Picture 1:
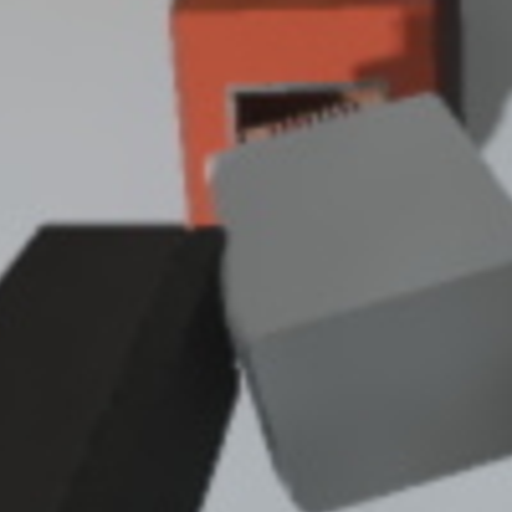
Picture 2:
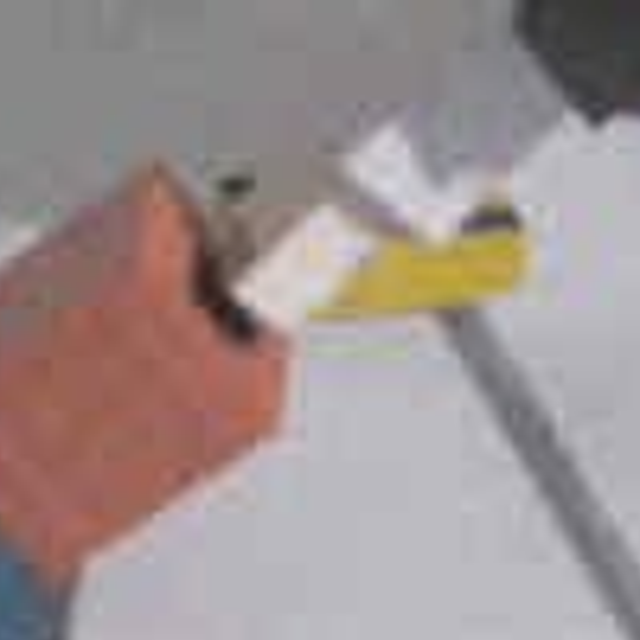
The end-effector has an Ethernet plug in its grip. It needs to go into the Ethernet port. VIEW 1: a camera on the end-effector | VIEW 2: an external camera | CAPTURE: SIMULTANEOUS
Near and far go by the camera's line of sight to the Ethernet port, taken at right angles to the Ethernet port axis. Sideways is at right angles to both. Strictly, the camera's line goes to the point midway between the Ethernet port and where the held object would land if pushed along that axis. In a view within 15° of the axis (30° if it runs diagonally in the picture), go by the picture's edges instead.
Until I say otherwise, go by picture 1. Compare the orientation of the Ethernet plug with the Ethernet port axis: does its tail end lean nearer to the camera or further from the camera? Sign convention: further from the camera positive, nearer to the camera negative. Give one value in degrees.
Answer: -9.1
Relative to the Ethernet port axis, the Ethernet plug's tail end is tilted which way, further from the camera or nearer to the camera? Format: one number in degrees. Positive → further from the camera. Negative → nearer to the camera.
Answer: -9.1
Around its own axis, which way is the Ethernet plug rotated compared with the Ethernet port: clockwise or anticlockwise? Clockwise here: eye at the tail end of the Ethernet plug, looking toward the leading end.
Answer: anticlockwise
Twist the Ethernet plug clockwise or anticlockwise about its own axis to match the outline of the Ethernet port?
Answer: clockwise
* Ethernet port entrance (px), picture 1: (308, 128)
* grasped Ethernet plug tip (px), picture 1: (322, 149)
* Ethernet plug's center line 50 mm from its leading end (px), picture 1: (406, 359)
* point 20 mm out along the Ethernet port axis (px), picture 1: (296, 228)
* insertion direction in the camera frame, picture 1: [-0.08, -0.42, 0.90]
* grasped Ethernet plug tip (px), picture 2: (243, 284)
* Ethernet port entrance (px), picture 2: (217, 293)
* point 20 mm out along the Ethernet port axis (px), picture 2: (401, 167)
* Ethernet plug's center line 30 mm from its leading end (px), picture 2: (491, 42)
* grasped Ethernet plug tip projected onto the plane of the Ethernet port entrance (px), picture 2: (225, 296)
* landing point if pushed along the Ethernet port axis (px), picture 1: (323, 140)
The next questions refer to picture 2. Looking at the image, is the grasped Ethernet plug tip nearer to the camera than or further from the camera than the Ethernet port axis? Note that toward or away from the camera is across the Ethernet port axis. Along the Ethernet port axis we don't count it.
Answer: further
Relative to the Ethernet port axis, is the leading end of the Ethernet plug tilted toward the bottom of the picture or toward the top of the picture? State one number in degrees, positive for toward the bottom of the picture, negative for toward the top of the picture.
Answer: 10.1
